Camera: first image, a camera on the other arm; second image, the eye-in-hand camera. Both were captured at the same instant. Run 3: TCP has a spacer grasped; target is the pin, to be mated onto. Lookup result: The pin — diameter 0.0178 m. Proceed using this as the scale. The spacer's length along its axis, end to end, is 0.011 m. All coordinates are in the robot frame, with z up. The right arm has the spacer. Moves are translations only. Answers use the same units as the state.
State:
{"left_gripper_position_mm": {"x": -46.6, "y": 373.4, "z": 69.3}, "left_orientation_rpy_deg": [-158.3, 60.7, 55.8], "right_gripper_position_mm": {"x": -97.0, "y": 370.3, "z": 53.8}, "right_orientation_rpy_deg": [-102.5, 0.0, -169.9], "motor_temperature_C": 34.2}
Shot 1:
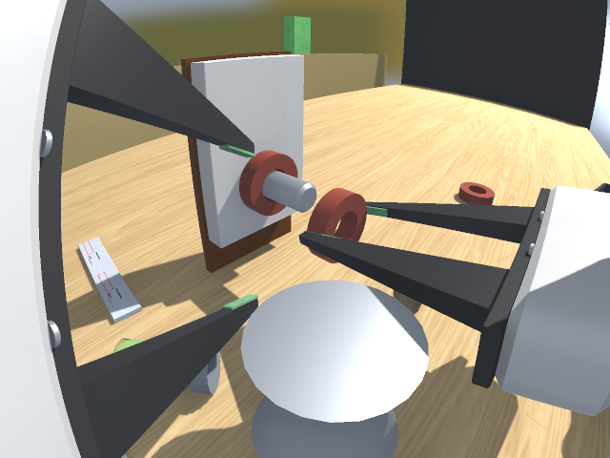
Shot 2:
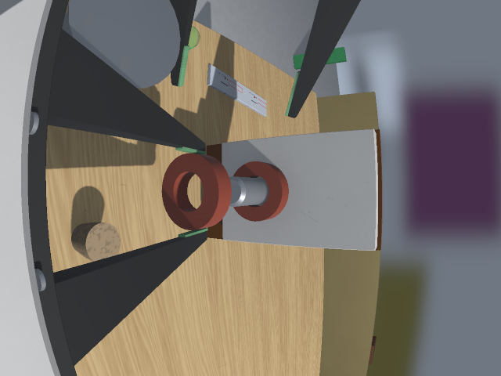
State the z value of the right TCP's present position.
53.8 mm

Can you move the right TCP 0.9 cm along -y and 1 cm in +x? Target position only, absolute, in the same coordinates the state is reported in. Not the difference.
{"x": -87.0, "y": 361.3, "z": 53.8}
